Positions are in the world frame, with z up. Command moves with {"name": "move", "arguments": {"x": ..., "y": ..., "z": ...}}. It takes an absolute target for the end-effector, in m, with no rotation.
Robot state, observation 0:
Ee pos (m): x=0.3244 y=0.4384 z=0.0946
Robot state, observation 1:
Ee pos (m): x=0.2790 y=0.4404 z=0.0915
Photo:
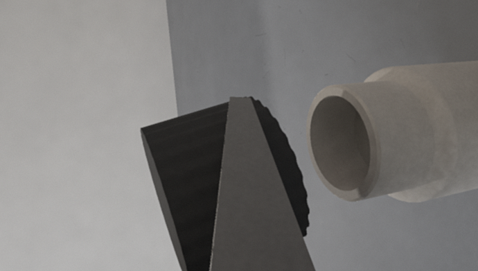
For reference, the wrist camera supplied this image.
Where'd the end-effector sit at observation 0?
x=0.3244 y=0.4384 z=0.0946
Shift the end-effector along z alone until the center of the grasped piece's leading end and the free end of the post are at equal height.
{"name": "move", "arguments": {"x": 0.2790, "y": 0.4404, "z": 0.0736}}
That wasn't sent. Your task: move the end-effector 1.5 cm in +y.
{"name": "move", "arguments": {"x": 0.2790, "y": 0.4554, "z": 0.0915}}
